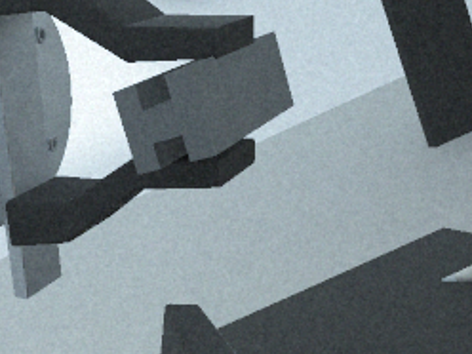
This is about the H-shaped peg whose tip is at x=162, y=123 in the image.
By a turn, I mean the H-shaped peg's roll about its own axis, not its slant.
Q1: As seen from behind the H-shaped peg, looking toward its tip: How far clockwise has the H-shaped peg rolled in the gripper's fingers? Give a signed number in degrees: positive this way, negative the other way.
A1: 15
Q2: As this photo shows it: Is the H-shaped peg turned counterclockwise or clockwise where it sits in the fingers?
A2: counterclockwise
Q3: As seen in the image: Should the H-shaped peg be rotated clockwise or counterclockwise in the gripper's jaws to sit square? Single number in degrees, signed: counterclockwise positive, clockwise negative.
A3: -15
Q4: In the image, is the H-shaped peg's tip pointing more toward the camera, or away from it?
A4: toward
